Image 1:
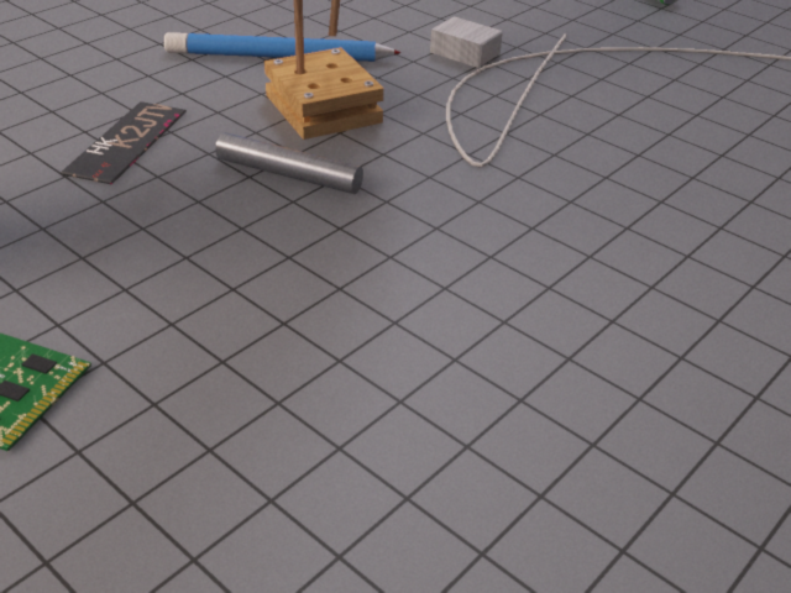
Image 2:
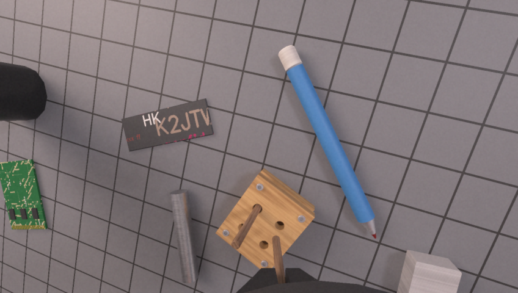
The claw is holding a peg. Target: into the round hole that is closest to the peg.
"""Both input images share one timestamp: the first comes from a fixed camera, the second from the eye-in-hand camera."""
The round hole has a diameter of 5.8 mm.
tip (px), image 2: [275, 238]
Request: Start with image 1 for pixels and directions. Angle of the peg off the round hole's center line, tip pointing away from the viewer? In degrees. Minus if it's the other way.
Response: -10
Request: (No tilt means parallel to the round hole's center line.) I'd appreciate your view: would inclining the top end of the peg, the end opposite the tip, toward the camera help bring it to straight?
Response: Yes
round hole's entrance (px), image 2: [279, 225]
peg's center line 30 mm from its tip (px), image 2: [279, 274]
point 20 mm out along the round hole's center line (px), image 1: [332, 27]
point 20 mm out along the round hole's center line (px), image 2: [274, 242]
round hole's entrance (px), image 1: [332, 65]
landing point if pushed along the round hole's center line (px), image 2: [279, 226]
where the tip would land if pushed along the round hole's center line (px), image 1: [332, 65]
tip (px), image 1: [332, 35]
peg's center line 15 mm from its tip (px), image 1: [335, 4]
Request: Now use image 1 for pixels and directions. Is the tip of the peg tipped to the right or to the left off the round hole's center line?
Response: left
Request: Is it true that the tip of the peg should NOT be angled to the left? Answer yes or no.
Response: yes
